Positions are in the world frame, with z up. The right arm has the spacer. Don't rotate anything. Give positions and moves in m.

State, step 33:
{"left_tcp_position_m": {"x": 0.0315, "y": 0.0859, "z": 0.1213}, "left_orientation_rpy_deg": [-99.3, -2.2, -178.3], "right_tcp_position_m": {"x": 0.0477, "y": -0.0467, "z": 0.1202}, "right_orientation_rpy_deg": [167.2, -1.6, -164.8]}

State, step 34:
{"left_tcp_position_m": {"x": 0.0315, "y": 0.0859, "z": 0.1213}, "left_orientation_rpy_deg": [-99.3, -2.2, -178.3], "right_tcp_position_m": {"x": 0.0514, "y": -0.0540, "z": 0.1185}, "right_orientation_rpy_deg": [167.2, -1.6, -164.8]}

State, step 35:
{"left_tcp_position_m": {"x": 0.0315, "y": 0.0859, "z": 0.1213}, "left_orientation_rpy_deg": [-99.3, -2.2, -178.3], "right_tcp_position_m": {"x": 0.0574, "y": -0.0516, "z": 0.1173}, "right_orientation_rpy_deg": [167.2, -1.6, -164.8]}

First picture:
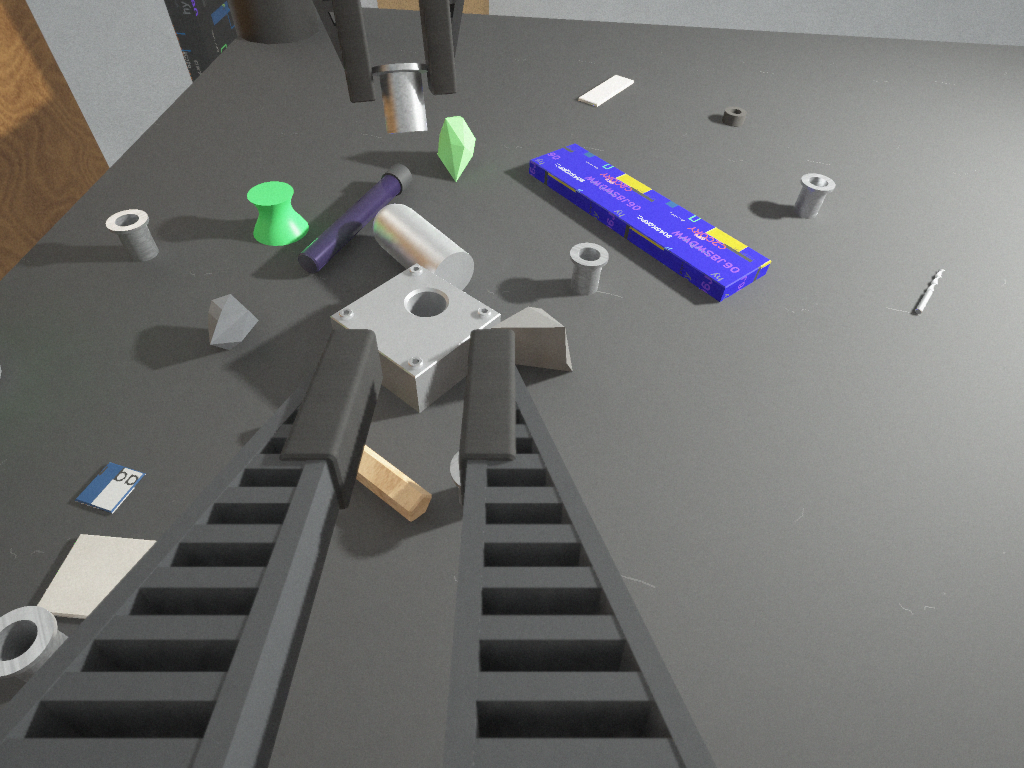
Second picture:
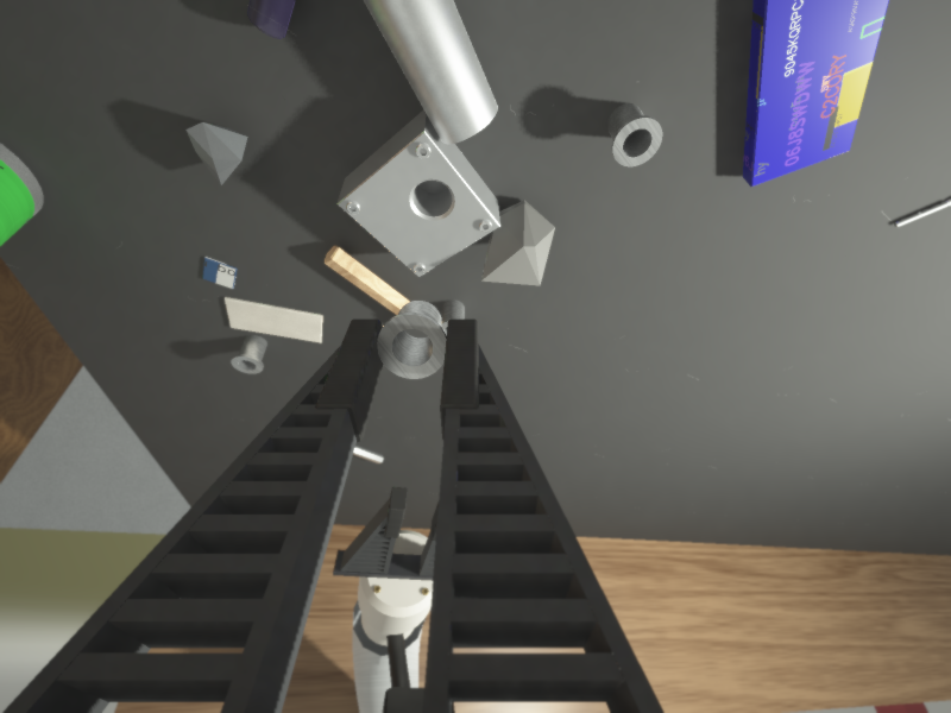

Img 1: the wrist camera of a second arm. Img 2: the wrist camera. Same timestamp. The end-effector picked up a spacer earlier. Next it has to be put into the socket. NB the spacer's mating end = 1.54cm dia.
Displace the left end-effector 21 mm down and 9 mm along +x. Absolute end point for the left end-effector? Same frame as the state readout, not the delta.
{"x": 0.0405, "y": 0.0859, "z": 0.1003}
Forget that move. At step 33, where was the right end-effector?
{"x": 0.0477, "y": -0.0467, "z": 0.1202}
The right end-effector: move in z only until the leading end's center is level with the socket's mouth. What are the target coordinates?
{"x": 0.0574, "y": -0.0516, "z": 0.0358}
